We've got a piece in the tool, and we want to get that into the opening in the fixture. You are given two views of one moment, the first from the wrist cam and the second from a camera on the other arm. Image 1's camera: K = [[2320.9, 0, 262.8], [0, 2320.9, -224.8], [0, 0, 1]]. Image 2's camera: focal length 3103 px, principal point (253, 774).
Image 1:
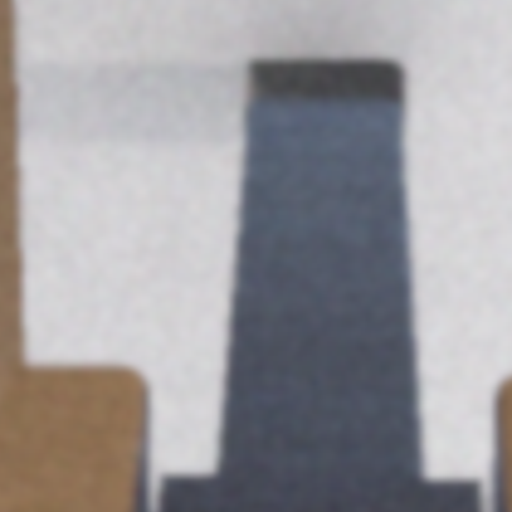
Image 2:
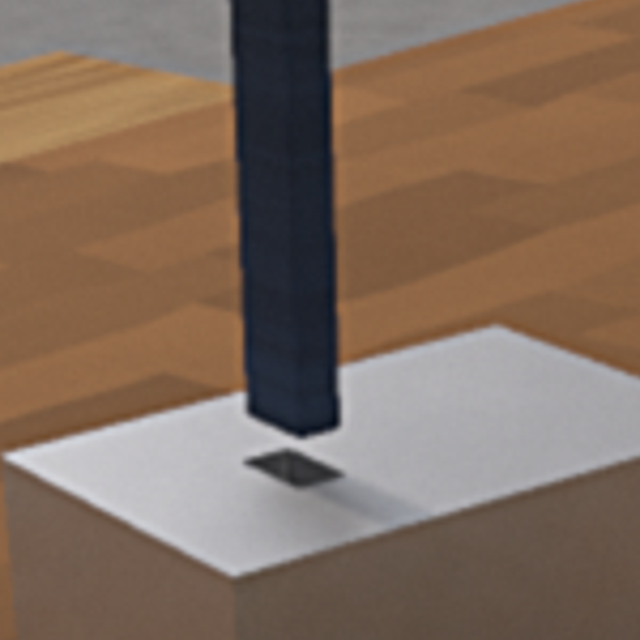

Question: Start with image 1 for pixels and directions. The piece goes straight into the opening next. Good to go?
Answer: Yes. It's lined up and straight, so slide it straight in.
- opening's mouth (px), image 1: (324, 102)
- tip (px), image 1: (324, 136)
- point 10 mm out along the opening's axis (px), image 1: (324, 195)
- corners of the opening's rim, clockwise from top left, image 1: (242, 57), (408, 59), (406, 148), (242, 145)
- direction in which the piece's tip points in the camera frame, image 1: [0.03, -0.30, 0.95]
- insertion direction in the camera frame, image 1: [0.03, -0.29, 0.96]
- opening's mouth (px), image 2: (293, 468)
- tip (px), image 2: (293, 423)
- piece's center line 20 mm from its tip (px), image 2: (284, 166)
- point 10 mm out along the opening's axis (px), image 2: (288, 343)
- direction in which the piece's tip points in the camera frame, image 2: [0.04, 0.90, 0.43]
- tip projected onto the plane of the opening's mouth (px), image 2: (295, 467)
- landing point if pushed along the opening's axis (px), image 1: (324, 105)

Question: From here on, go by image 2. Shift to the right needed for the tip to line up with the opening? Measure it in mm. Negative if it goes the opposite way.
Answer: 0
